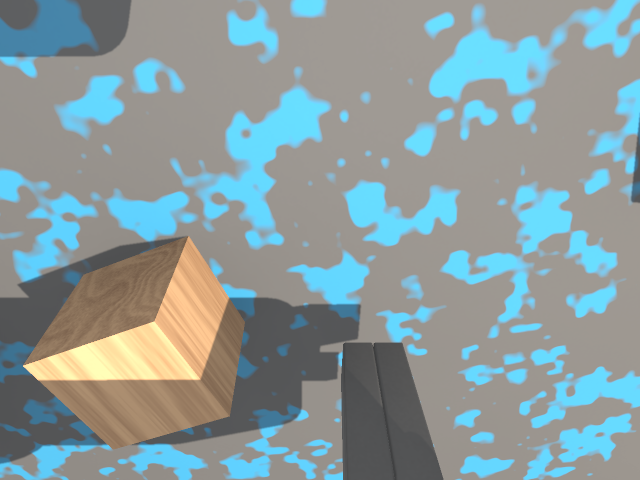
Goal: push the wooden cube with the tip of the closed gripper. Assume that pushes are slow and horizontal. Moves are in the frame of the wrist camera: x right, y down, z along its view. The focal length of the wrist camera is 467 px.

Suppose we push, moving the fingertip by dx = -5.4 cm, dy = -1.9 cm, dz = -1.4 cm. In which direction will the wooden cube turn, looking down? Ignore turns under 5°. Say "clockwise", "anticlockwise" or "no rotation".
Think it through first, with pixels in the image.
The push goes from (371, 361) to (96, 278).
In the image, it goes mostly left.
The center of mass is at (151, 340).
The push's line passes above the center of mass.
Pushing left, above the center of mass, turns it counterclockwise.
Answer: anticlockwise
